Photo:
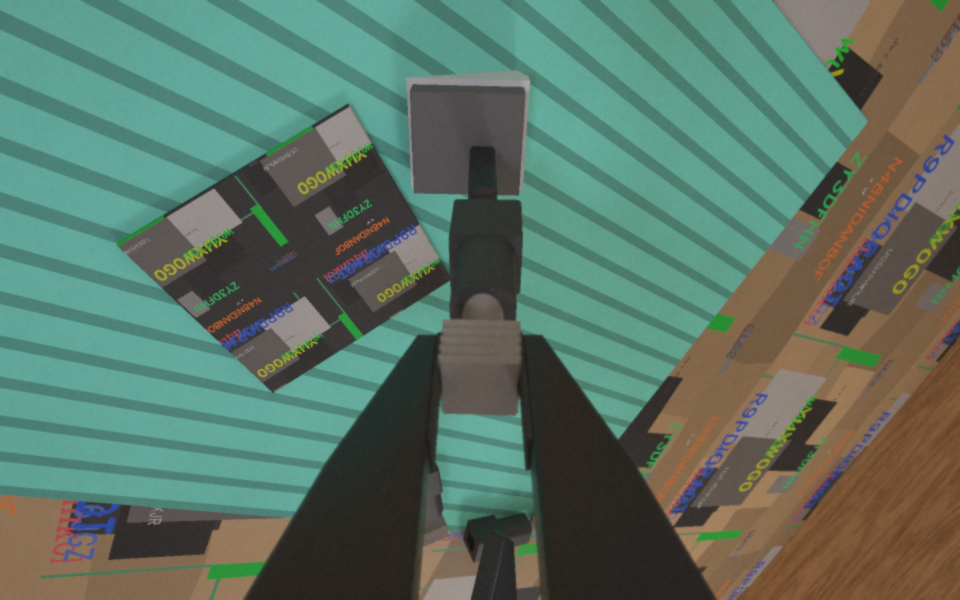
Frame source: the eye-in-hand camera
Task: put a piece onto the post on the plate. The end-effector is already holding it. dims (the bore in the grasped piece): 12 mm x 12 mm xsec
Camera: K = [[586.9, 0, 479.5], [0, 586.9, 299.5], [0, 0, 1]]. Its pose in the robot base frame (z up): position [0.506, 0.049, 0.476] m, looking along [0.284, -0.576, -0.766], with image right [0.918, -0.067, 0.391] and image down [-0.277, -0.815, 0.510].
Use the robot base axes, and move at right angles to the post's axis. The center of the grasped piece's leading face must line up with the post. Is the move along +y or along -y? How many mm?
-y, 1.3 mm

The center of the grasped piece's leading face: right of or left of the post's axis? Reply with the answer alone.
Right

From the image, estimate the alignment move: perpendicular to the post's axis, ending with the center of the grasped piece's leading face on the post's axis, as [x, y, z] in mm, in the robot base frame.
[-1.5, -1.3, -0.6]

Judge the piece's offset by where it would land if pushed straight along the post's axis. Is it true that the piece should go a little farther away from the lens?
Yes

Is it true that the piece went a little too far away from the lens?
No

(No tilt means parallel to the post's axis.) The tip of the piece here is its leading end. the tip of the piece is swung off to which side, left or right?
right

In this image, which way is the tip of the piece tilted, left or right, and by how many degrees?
Right, 2 degrees

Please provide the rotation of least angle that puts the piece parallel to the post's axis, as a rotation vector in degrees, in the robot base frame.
[-5, 2, -2]

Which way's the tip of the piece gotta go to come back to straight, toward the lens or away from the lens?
Away

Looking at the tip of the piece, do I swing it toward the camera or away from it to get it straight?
Away

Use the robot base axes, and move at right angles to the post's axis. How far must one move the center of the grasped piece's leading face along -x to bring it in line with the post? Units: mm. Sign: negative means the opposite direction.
1.5
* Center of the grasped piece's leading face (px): (487, 228)
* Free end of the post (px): (482, 203)
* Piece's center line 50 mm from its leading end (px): (482, 326)
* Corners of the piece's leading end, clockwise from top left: (453, 198), (521, 199), (519, 256), (455, 254)
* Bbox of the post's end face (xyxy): [472, 194, 492, 212]
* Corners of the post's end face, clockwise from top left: (473, 194), (492, 194), (491, 212), (472, 211)
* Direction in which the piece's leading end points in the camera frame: [0.04, -0.63, 0.78]
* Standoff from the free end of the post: 23.7 mm
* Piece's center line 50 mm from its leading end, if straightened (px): (489, 311)
